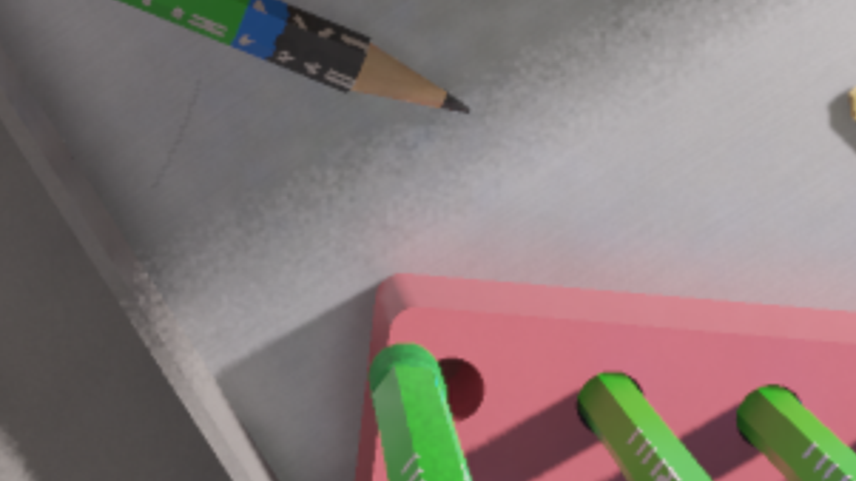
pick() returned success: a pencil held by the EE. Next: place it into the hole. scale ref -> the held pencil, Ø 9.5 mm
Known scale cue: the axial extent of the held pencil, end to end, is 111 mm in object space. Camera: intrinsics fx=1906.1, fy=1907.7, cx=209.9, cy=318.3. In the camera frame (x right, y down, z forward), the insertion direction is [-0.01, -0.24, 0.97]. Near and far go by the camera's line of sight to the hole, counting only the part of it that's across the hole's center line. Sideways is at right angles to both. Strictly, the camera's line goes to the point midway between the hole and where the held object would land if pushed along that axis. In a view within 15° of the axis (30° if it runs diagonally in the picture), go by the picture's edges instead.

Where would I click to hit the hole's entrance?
(450, 390)
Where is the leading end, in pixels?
(403, 374)
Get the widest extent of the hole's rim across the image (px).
69 px
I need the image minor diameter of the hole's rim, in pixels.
65 px
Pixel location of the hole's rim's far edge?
(463, 420)
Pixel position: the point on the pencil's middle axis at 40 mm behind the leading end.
(426, 468)
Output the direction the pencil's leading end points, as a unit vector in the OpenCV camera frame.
[0.03, -0.23, 0.97]
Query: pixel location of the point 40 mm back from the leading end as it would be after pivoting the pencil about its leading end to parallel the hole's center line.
(442, 471)
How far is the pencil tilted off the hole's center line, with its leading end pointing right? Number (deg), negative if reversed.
+2.1
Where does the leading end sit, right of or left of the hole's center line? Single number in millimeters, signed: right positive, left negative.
-5
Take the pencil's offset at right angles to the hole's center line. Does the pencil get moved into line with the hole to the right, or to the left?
right
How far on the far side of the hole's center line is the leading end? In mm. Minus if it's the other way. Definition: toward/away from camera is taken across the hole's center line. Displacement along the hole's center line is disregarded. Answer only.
-17
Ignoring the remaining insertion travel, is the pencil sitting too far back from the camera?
No.
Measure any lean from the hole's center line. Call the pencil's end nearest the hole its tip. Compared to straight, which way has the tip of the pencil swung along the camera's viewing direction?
Away from the camera
